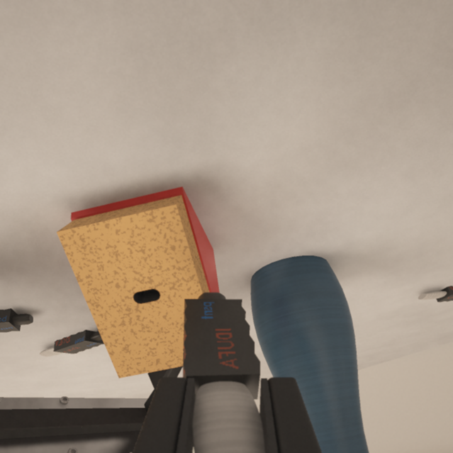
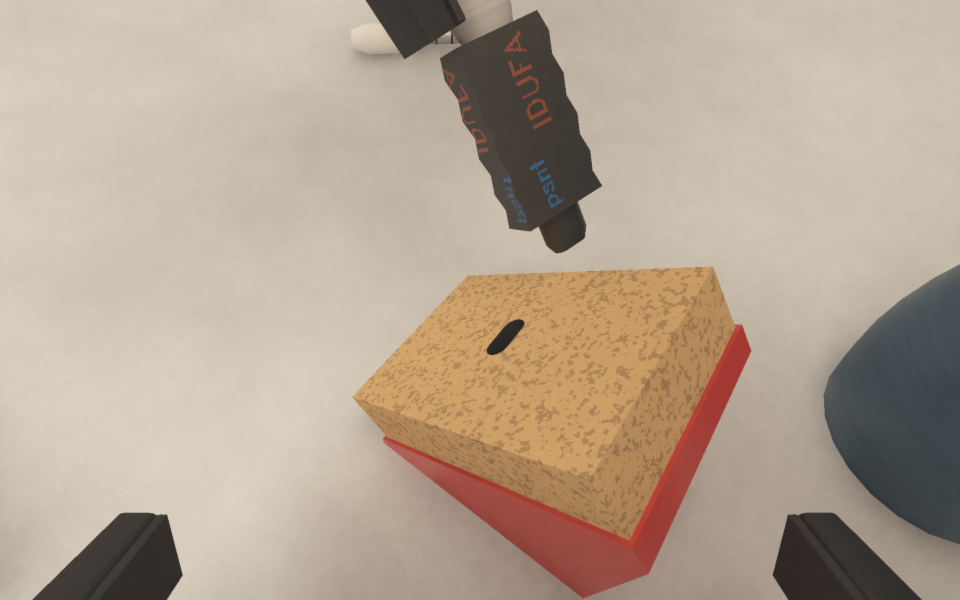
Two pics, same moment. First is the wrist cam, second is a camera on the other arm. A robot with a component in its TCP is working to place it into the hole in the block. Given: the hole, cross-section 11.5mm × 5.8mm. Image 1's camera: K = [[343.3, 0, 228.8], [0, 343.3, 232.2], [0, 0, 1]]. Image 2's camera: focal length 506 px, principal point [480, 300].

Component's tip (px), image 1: [211, 296]
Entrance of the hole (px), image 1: [146, 296]
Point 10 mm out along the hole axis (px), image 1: [140, 309]
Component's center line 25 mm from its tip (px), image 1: [216, 335]
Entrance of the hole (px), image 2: [505, 336]
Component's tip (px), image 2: [569, 244]
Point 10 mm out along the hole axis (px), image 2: [483, 302]
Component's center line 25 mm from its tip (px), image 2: [530, 144]
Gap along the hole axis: 5 mm
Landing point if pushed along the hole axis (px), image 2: [578, 261]
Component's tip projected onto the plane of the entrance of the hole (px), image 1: [212, 290]

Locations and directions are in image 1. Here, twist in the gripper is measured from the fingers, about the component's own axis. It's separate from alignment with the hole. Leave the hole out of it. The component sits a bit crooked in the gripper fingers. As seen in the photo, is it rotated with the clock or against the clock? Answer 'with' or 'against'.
with

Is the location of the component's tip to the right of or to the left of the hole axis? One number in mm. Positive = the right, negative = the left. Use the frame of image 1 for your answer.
+25

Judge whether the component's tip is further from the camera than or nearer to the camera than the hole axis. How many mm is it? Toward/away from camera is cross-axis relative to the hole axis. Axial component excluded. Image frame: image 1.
Nearer, 10 mm

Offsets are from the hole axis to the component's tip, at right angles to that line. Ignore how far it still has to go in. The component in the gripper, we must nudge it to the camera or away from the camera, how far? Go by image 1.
Away from the camera, 10 mm.

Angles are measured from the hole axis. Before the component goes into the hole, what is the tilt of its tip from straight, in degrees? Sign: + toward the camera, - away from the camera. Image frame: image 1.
-2.2°

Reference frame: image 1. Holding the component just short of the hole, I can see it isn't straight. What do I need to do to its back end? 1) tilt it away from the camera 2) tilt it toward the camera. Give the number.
1

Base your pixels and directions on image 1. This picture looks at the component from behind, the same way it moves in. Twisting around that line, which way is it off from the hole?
Clockwise.

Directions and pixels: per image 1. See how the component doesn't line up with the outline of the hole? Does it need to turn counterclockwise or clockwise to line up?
counterclockwise

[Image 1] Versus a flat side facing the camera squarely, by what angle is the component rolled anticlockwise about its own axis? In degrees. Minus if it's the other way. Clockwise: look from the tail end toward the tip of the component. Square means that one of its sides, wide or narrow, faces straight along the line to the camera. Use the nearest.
-9.2

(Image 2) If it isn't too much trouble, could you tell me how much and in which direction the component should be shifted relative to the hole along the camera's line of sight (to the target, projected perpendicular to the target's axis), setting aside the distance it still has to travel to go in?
15 mm toward the camera

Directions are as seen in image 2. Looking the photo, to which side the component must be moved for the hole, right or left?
Left

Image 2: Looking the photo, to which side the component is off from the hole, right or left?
Right

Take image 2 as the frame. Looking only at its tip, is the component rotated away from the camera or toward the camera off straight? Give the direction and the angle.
Toward the camera, 3.2°
